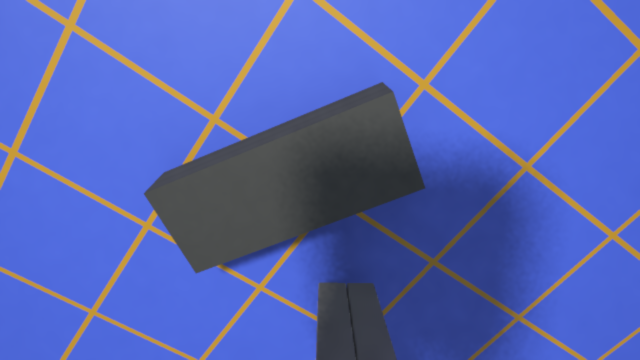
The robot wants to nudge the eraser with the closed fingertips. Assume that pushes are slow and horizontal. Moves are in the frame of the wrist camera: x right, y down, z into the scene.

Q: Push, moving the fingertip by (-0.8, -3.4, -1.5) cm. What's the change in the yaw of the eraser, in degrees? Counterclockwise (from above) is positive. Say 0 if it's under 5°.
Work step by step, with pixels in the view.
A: The push goes from (344, 302) to (309, 155).
In the view, it goes mostly up.
The center of mass is at (287, 179).
The push's line passes right of the center of mass.
Pushing up, right of the center of mass, turns it counterclockwise.
Answer: 21
